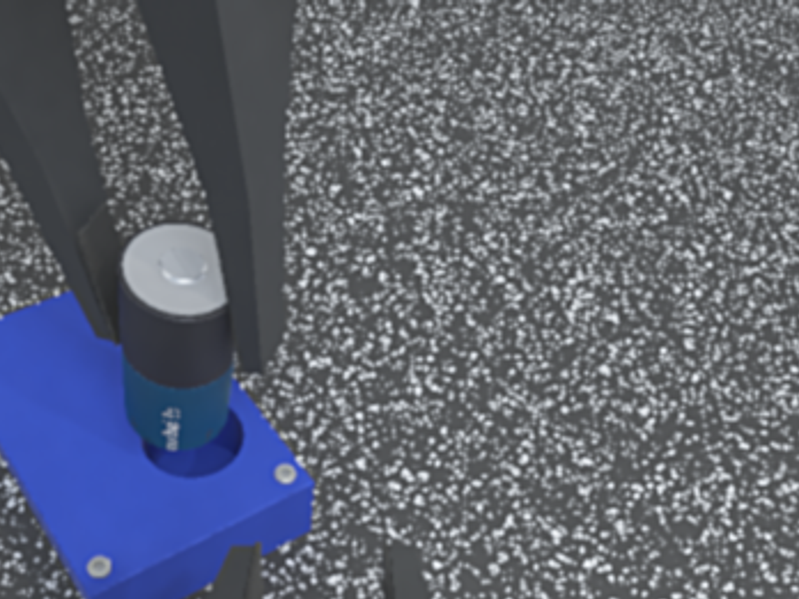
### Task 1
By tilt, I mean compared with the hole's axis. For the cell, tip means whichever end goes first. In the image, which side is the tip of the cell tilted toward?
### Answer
Left

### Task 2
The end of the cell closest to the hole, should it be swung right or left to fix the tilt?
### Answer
It should be swung right.

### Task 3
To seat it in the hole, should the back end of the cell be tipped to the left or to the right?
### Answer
left

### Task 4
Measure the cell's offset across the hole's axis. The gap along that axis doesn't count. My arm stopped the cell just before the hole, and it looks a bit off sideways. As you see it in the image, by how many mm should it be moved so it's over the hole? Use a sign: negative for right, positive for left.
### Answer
-3.0 mm

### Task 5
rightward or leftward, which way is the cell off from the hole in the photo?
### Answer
leftward

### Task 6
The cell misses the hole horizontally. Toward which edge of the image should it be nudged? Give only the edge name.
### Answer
right

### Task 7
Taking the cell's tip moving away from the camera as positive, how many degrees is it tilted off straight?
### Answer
6.0°

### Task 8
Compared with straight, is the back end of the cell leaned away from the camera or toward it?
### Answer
Toward the camera

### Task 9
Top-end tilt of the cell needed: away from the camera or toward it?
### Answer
The top end needs tilting 6.0° away from the camera.

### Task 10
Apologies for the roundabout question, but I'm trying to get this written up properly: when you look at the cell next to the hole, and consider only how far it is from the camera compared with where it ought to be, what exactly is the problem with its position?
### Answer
It's too far from the camera

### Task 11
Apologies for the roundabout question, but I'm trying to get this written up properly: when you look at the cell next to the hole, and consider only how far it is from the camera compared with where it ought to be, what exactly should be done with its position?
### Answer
Move it closer to the camera
